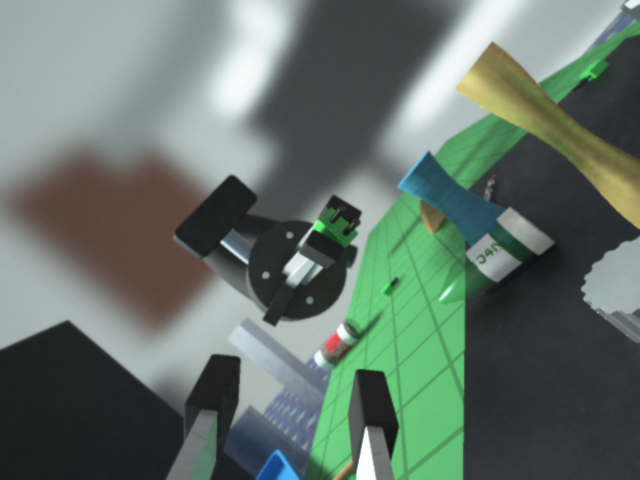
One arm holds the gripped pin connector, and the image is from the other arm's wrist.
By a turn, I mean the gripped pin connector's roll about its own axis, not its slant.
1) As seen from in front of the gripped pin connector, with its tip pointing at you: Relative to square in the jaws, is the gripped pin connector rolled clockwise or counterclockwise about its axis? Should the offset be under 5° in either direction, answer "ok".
clockwise

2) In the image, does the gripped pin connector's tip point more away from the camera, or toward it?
toward

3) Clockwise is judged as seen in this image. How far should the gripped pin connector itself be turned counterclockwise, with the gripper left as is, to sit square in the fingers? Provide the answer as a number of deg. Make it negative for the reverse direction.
14

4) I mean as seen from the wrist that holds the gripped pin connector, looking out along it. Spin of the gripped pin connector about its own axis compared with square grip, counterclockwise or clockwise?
counterclockwise
